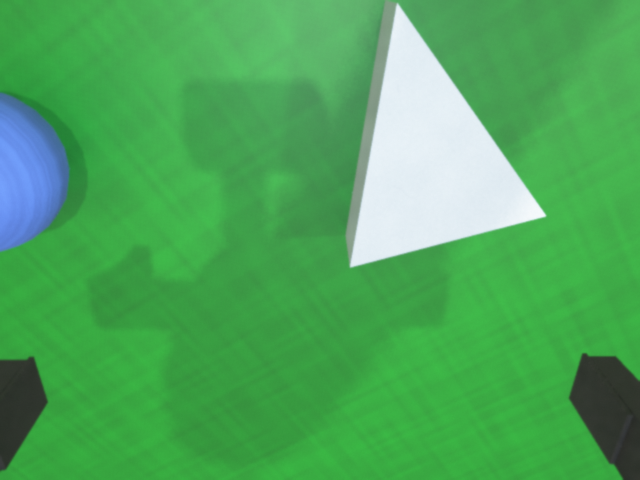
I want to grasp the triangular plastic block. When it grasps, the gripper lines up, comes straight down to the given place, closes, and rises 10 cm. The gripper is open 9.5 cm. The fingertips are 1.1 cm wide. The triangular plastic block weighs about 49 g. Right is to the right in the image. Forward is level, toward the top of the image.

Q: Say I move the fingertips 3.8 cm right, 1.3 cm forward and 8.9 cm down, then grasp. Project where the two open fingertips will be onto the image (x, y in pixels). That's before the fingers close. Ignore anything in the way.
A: (281, 153) and (573, 154)

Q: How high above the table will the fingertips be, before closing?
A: 0.8 cm

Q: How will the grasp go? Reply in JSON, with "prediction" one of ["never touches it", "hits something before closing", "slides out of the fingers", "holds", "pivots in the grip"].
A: {"prediction": "holds"}

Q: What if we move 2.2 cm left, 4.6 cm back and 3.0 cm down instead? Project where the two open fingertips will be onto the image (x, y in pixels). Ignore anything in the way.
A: (52, 434) and (405, 431)

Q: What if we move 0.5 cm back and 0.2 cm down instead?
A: (54, 392) and (562, 389)

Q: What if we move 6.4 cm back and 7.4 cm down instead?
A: (181, 373) and (441, 371)
